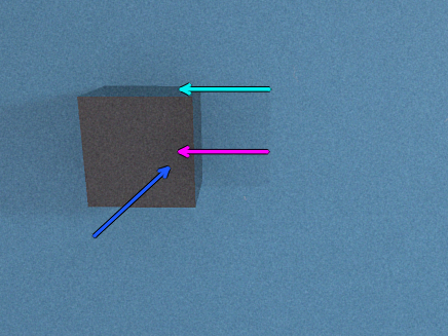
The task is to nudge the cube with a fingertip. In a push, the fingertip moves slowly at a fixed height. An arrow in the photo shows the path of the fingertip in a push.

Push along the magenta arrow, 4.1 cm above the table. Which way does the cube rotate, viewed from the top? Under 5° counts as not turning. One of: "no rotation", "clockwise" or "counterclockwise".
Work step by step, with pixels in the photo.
The push goes from (267, 151) to (179, 151).
In the photo, it goes mostly left.
The center of mass is at (147, 143). Projected to the push's height, it's at (141, 150).
The push's line passes through the center of mass.
Pushing left, through the center of mass, slides it with almost no turn.
Answer: no rotation
